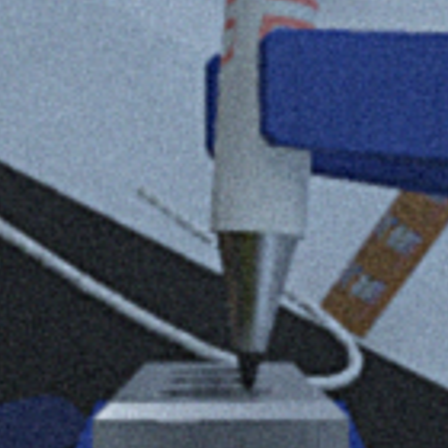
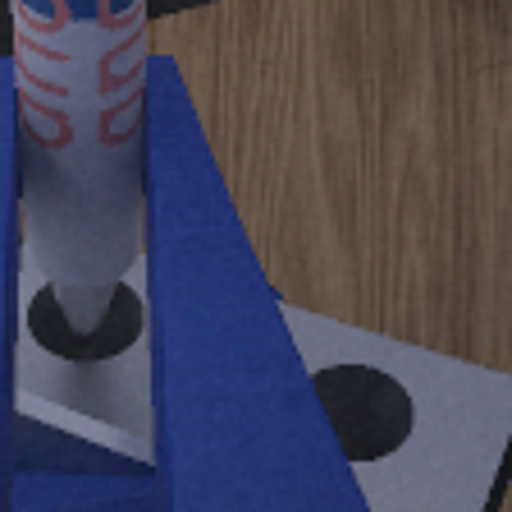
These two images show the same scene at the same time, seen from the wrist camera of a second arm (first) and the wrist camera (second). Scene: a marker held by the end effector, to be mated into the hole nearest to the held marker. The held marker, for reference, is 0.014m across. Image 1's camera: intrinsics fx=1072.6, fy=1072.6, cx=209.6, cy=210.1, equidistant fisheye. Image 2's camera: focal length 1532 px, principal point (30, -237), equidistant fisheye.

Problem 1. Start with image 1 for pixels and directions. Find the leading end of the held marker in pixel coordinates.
(247, 389)
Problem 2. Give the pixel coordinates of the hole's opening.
(215, 392)
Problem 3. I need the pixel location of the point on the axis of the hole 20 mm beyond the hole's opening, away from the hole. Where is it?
(214, 250)
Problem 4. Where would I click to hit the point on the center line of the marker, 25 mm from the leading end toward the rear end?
(258, 215)
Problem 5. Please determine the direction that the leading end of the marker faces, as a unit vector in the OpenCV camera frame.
[-0.07, 0.99, -0.10]
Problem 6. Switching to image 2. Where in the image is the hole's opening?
(85, 316)
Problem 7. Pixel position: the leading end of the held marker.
(85, 344)
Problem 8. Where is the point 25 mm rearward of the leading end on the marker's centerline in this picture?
(83, 228)
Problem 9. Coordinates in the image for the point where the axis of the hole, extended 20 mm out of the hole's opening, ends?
(85, 214)
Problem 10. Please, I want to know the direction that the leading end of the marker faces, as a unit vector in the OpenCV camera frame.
[0.03, 0.83, 0.56]
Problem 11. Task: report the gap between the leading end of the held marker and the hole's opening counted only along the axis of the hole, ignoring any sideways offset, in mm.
0.2
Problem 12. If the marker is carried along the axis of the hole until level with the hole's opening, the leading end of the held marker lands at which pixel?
(85, 345)
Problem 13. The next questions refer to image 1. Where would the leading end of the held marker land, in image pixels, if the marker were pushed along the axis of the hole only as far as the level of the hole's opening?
(247, 390)
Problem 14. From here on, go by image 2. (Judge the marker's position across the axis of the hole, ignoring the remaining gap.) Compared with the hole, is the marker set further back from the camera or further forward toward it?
Further forward
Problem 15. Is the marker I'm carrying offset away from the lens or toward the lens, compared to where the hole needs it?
It's offset toward the lens.
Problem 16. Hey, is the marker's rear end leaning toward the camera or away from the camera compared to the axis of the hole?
toward
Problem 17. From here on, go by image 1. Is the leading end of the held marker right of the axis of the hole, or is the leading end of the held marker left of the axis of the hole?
right
